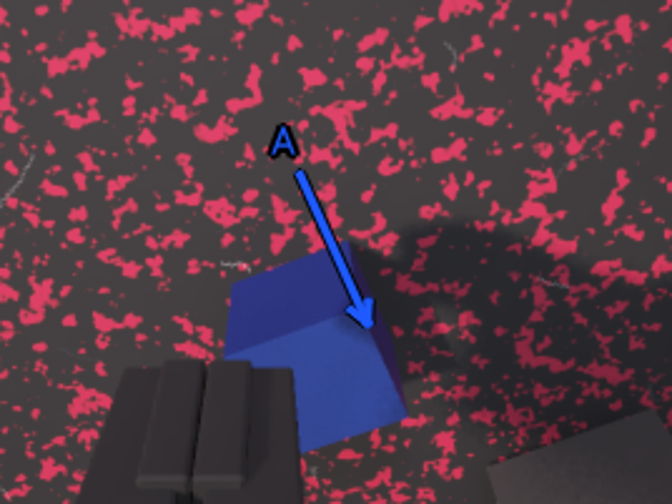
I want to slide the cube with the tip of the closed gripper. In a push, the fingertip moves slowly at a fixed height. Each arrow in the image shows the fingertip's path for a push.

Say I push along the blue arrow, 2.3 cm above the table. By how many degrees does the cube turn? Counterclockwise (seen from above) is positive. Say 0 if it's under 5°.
-37
